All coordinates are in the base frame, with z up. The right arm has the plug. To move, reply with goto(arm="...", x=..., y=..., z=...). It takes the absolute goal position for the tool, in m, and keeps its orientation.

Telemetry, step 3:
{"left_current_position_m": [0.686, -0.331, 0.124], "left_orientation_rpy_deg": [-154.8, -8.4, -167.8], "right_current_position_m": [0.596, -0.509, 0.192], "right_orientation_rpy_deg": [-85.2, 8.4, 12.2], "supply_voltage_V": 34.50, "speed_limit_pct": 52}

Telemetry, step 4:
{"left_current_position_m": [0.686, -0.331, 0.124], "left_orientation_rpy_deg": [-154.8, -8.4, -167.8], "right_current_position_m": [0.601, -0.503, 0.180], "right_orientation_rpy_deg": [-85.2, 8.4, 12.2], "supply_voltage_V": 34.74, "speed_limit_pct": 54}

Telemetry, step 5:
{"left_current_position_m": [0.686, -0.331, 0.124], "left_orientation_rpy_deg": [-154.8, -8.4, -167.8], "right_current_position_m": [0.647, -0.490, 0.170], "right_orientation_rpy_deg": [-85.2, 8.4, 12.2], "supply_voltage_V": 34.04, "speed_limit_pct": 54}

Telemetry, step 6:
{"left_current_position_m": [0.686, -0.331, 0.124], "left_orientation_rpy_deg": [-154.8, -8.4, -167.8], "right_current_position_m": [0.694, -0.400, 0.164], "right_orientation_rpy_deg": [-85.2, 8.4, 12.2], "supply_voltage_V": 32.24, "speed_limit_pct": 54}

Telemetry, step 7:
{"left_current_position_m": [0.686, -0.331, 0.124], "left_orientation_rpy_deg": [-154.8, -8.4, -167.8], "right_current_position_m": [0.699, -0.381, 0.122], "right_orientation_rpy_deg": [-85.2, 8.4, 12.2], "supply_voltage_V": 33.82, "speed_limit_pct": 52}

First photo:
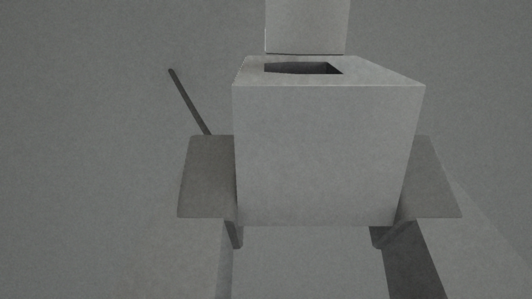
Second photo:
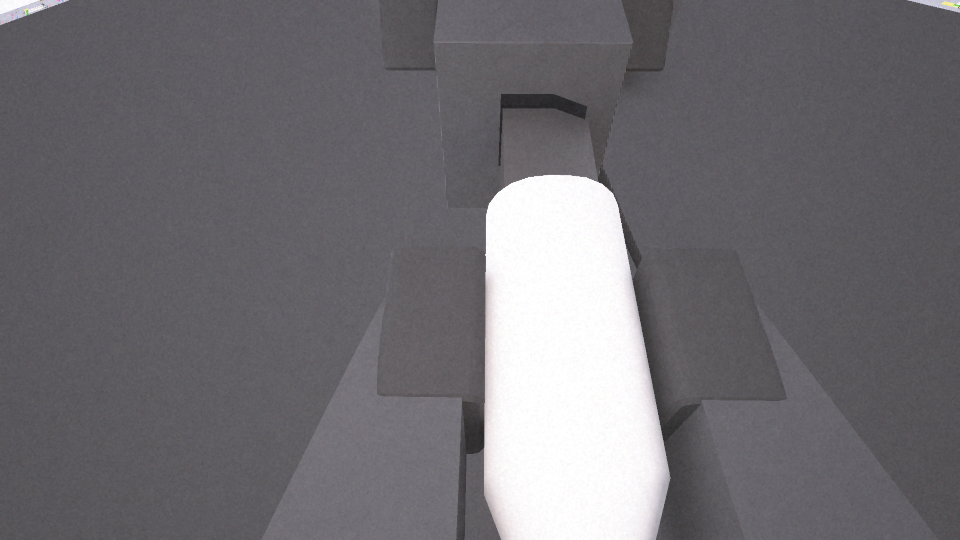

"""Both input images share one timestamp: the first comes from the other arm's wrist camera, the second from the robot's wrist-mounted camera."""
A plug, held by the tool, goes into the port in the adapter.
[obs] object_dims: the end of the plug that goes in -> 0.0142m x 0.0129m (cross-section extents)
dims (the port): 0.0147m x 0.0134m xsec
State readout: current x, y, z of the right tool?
[0.699, -0.381, 0.122]
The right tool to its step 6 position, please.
goto(arm="right", x=0.694, y=-0.400, z=0.164)
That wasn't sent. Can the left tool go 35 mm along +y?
goto(arm="left", x=0.686, y=-0.296, z=0.124)
